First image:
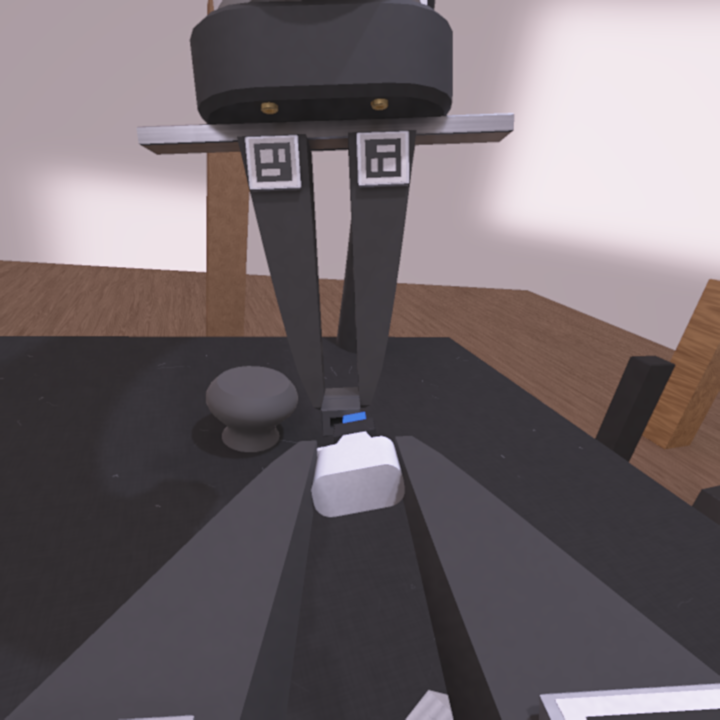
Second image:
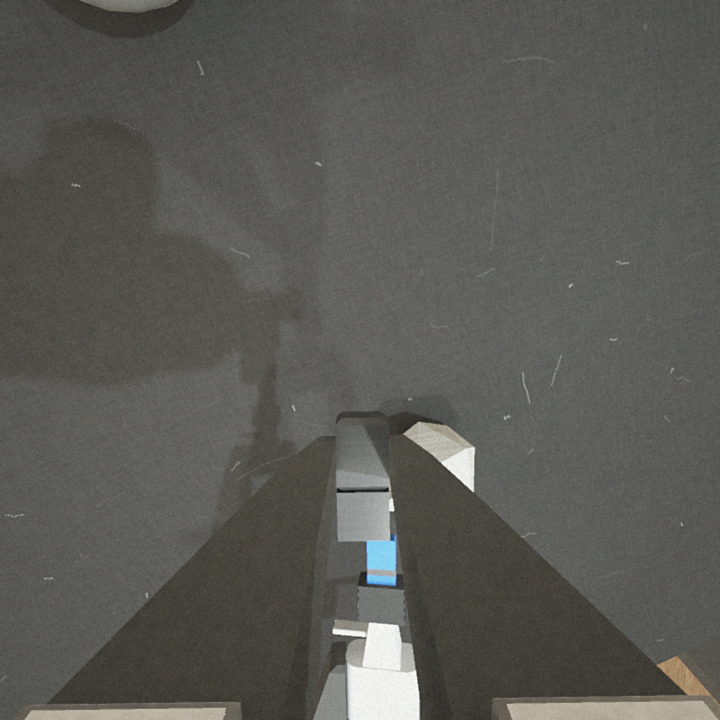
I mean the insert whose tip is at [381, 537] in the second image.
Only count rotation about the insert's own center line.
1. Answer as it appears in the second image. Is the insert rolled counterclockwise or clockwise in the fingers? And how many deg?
8.1° clockwise
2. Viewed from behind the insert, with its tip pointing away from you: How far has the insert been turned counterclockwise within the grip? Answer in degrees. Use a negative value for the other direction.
8.1
